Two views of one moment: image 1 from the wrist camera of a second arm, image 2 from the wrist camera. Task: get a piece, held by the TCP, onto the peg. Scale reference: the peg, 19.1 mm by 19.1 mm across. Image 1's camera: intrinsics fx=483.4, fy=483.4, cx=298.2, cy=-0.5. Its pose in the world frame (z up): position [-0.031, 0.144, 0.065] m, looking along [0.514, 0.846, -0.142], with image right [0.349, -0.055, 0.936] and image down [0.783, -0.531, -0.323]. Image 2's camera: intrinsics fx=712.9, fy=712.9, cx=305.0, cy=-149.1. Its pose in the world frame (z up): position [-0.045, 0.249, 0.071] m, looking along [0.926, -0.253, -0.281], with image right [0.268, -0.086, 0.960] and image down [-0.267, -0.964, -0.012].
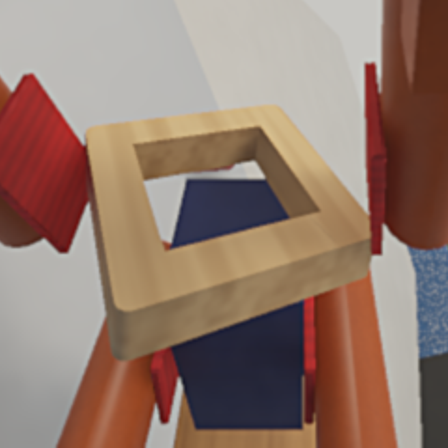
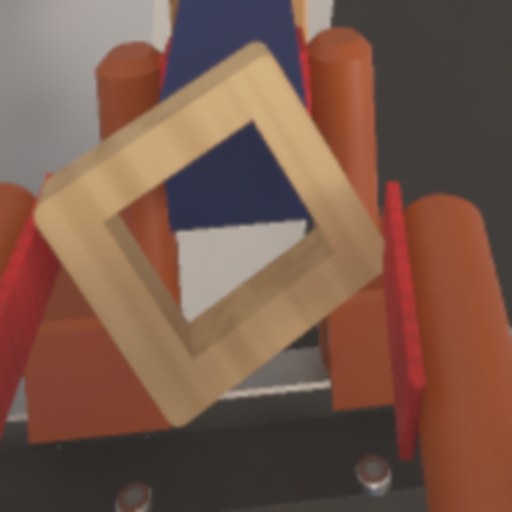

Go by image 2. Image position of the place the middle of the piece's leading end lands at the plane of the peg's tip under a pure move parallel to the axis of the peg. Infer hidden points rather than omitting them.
[218, 176]

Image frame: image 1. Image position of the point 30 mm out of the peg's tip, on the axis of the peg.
[221, 77]

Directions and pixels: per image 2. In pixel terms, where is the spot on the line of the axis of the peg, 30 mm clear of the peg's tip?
[233, 384]

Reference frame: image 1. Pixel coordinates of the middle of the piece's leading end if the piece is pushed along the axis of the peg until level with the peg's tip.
[220, 242]

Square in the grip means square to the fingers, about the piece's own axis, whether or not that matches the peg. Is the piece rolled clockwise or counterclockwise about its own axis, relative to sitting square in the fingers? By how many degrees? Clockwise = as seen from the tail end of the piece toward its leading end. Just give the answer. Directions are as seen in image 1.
32.4 degrees counterclockwise

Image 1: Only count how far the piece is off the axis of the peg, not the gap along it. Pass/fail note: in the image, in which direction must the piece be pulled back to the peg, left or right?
Right

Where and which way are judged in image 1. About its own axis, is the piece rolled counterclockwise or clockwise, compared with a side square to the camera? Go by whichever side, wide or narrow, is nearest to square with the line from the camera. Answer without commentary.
counterclockwise

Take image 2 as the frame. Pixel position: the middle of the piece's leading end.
[216, 209]

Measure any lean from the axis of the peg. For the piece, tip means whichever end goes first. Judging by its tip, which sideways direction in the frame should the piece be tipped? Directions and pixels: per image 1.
Right

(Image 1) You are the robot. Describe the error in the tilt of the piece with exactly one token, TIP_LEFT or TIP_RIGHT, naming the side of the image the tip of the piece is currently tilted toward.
TIP_LEFT

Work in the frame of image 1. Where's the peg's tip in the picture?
[238, 233]

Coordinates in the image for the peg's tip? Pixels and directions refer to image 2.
[236, 166]

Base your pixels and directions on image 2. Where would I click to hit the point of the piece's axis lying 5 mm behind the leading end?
[221, 230]

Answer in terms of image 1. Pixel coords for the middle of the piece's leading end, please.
[216, 217]

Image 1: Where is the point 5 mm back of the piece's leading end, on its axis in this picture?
[220, 186]

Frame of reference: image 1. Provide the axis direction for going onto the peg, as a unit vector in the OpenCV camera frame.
[0.00, 0.85, 0.53]

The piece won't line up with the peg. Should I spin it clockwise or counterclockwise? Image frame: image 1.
Spin it 26.5° clockwise.

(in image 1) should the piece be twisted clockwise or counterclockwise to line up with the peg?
clockwise

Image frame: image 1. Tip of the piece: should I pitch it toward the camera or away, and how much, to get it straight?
Away, 11.8°

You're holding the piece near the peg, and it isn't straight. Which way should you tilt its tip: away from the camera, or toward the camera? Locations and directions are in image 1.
away

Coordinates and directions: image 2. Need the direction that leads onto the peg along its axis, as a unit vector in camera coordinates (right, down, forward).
[-0.08, -0.25, 0.97]

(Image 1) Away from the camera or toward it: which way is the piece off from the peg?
toward

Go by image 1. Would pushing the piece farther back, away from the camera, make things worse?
No
